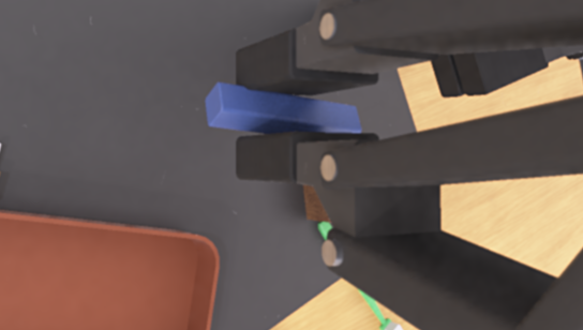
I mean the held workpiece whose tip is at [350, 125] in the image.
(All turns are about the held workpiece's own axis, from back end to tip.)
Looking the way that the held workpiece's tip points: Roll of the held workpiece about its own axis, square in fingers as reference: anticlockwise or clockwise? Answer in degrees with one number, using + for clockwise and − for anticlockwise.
-27
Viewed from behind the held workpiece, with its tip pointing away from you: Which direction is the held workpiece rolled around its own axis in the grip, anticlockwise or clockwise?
Anticlockwise
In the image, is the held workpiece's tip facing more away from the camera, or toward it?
Away
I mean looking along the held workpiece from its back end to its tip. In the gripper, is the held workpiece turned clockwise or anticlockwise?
Anticlockwise
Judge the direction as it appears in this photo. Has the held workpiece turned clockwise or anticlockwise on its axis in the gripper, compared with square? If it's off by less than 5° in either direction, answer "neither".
Anticlockwise
